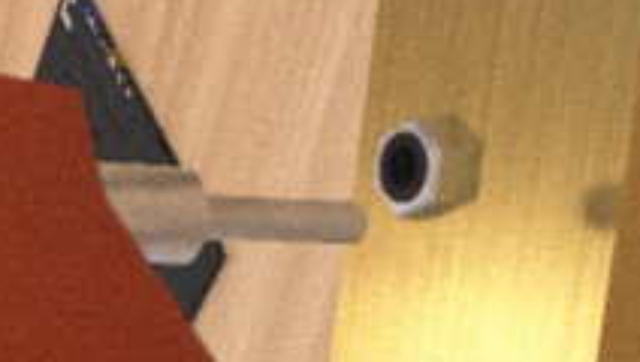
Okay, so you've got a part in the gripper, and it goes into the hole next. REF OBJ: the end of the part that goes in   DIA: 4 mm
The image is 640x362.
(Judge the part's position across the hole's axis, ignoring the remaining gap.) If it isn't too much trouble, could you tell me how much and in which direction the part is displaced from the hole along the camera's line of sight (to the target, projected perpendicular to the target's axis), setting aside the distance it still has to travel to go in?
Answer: 7 mm toward the camera
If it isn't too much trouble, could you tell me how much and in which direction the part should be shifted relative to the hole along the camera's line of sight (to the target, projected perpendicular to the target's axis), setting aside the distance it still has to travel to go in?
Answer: 7 mm away from the camera
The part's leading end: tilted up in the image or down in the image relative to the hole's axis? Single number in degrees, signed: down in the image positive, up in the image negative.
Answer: 0
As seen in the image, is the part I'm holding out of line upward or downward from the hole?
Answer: downward
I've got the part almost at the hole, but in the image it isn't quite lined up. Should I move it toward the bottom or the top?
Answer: top
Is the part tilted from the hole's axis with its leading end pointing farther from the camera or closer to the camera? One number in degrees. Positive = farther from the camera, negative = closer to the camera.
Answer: 0
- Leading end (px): (358, 223)
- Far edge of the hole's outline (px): (388, 167)
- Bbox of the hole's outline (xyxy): [388, 145, 417, 189]
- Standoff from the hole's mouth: 10 mm
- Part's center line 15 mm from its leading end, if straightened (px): (213, 216)
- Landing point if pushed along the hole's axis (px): (446, 227)
